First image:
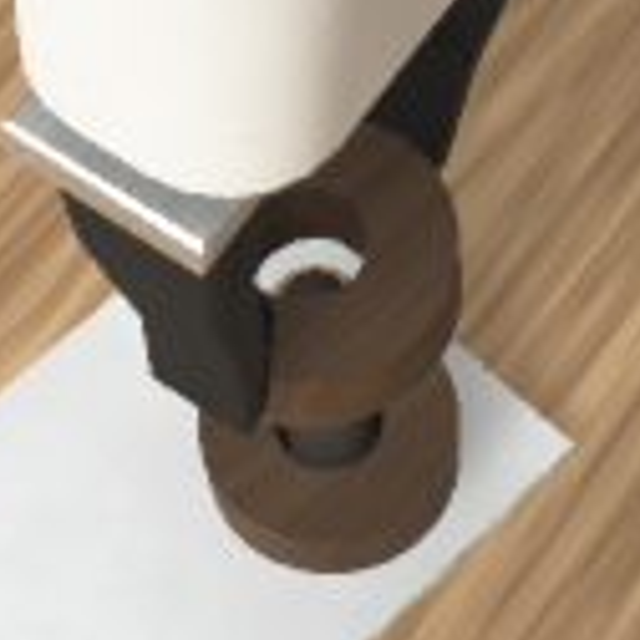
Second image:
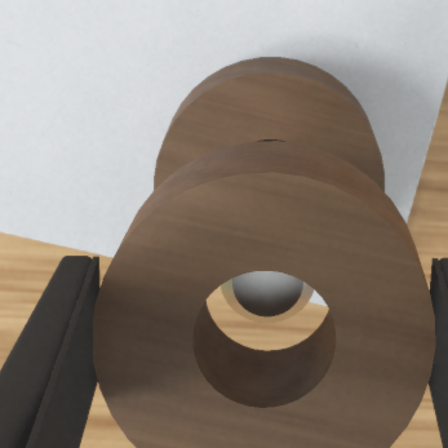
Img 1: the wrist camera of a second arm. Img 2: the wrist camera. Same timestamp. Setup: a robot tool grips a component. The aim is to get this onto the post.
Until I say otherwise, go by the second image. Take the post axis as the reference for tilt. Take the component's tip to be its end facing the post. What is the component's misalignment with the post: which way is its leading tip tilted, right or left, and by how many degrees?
Right, 2 degrees
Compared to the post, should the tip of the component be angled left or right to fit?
Left.
